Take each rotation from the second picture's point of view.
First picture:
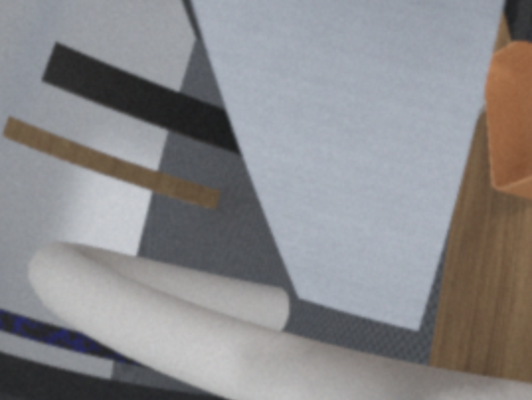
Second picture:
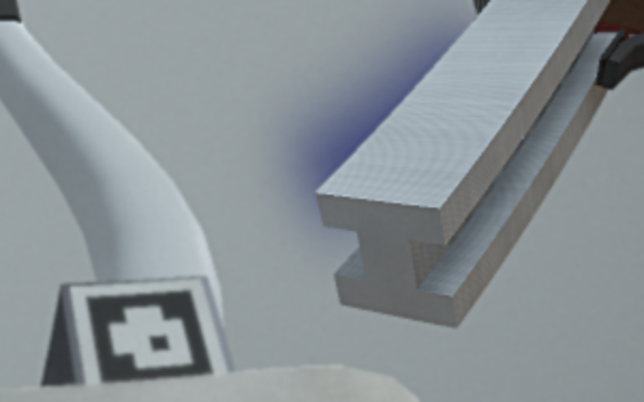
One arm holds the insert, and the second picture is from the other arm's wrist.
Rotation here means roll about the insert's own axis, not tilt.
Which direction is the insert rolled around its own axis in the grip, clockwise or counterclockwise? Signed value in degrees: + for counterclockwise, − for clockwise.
16
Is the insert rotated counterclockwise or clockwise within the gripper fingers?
counterclockwise
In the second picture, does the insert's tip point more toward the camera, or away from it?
toward
